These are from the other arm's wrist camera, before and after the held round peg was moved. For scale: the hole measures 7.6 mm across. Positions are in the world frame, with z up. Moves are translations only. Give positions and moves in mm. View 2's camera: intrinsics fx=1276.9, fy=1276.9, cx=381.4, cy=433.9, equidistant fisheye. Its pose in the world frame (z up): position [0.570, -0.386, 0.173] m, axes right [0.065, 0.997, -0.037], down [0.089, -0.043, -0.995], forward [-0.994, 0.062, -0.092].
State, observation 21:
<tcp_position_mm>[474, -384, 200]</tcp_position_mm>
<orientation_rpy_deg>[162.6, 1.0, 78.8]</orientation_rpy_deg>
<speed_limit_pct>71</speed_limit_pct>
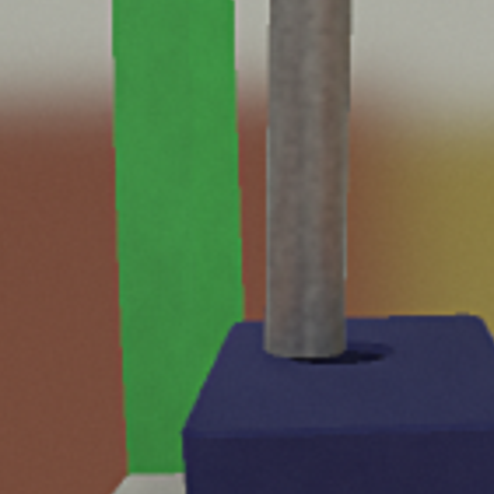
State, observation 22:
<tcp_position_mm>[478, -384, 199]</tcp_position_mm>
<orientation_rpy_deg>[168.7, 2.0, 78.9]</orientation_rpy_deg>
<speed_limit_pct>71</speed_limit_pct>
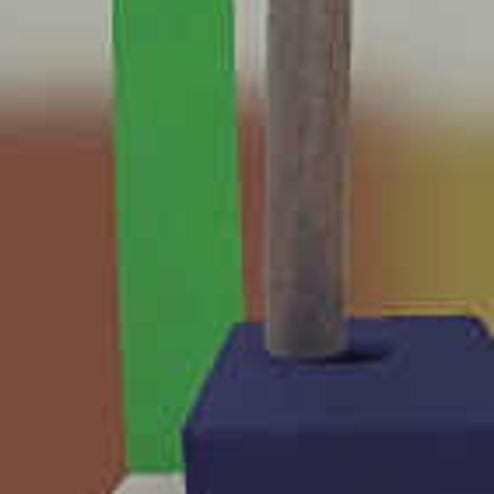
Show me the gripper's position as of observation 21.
[474, -384, 200]
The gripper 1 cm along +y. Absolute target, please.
[478, -374, 199]
